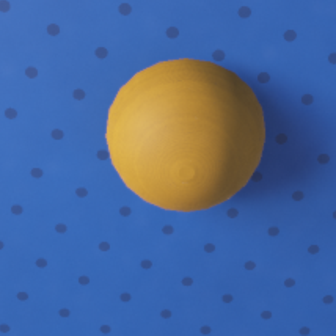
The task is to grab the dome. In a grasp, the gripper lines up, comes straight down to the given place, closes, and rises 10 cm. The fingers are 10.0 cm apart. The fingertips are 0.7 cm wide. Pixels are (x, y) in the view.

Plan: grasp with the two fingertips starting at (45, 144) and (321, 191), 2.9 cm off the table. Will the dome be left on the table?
Yes
